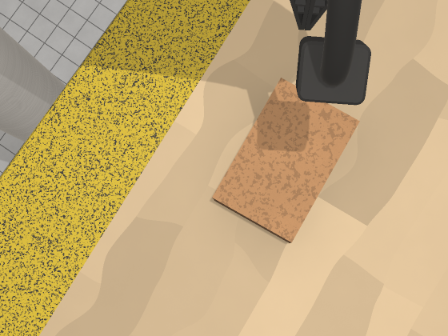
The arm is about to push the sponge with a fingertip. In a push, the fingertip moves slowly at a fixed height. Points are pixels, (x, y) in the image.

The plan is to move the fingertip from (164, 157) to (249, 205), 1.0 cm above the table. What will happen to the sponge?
It slides, and turns counterclockwise by about 25° (seen from above).
